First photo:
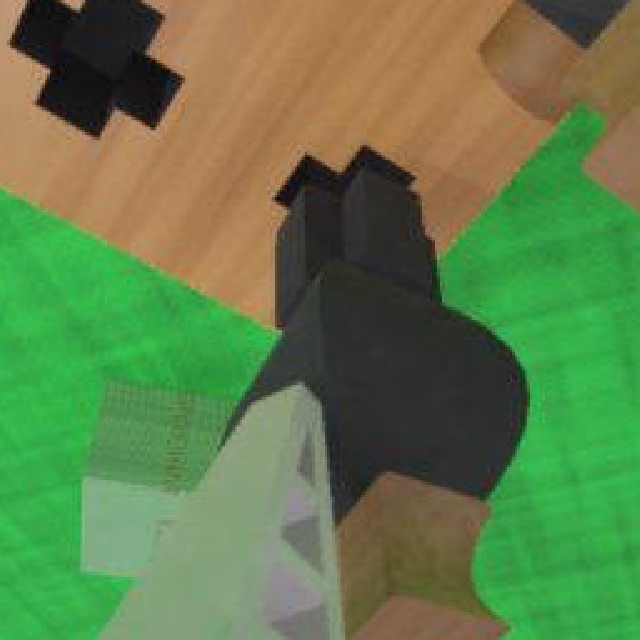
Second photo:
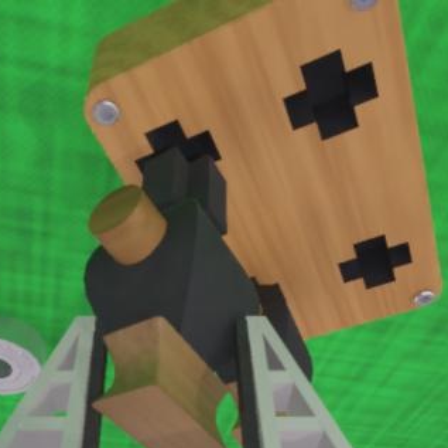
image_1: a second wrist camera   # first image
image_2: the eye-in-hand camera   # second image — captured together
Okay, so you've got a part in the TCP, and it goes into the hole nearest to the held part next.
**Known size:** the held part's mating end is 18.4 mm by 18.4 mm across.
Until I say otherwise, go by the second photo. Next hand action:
Swing the part's back end 3° to the right, pivoting on its leading end. Twist it 7° clockwise, as seen from its back end. Shift the part 1 mm to the left and 2 mm nearer to the camera. Then push it straight in.

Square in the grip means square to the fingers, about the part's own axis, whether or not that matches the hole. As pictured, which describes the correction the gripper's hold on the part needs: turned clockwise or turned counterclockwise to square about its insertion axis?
It needs to be turned clockwise.

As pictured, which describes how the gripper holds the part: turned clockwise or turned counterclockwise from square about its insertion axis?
It's held turned counterclockwise from square.

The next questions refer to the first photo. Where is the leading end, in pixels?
[355, 233]

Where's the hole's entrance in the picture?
[349, 213]

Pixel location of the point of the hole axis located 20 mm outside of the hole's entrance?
[347, 309]

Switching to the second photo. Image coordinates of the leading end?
[182, 183]

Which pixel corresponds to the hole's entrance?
[178, 160]

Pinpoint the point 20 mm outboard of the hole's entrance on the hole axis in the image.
[178, 214]

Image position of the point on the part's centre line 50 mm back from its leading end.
[169, 361]

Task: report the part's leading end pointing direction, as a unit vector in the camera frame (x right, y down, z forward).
[0.06, -0.78, 0.62]

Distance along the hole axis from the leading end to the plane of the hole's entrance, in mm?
7 mm

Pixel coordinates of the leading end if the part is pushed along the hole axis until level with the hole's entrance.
[182, 165]

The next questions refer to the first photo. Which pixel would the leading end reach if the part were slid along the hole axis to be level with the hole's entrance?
[355, 202]
